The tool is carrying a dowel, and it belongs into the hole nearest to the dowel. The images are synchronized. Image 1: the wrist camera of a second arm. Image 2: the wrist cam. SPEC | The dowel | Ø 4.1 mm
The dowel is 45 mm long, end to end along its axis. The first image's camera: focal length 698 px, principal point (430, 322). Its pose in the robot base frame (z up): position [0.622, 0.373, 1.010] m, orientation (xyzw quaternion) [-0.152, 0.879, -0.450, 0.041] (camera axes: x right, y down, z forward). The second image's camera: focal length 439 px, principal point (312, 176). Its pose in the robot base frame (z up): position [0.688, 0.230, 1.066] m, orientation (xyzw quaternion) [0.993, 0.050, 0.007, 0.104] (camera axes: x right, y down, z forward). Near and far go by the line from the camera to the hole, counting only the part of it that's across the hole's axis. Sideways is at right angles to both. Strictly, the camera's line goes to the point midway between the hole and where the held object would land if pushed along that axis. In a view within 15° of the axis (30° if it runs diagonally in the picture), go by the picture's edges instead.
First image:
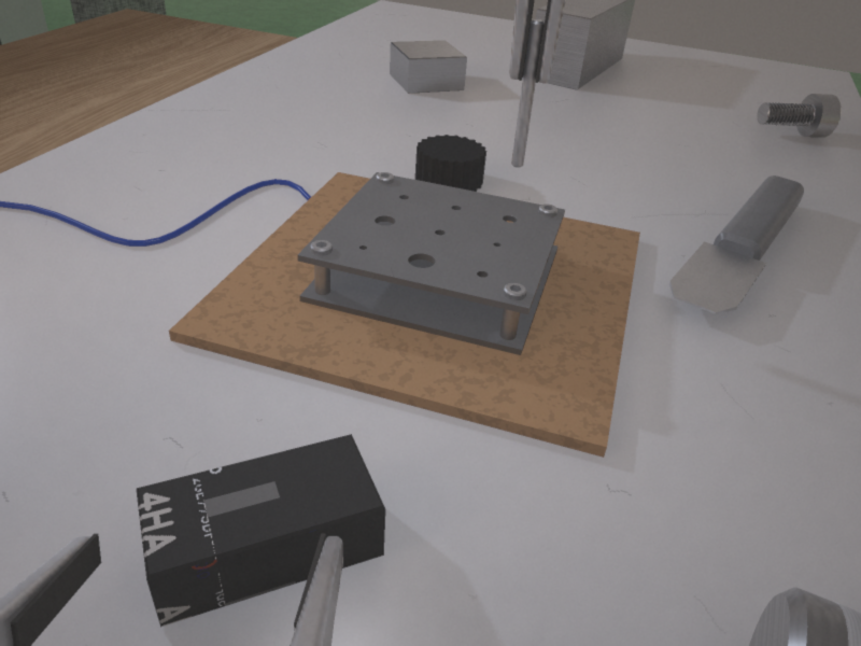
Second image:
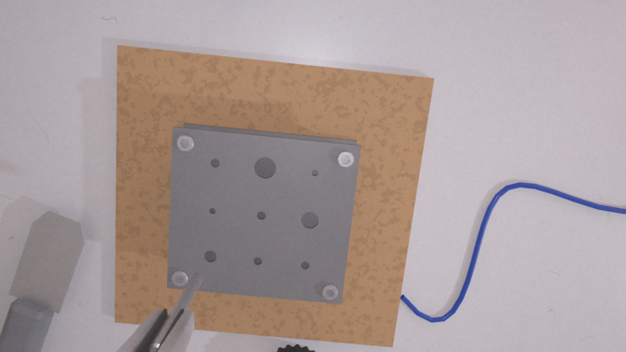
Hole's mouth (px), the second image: (209, 256)
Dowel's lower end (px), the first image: (517, 165)
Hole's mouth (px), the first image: (509, 218)
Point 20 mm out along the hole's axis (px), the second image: (197, 278)
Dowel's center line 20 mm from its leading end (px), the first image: (525, 105)
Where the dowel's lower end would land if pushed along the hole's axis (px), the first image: (509, 219)
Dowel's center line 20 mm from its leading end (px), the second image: (182, 304)
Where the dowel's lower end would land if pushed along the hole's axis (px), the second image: (210, 256)
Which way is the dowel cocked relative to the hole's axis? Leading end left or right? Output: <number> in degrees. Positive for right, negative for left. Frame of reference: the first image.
0
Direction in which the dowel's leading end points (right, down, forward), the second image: [-0.01, -0.21, 0.98]
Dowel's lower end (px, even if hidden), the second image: (198, 276)
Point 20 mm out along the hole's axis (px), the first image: (517, 164)
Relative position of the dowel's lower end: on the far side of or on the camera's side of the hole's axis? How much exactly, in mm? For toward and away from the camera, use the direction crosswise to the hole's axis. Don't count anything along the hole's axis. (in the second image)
0.4 mm to the camera's side
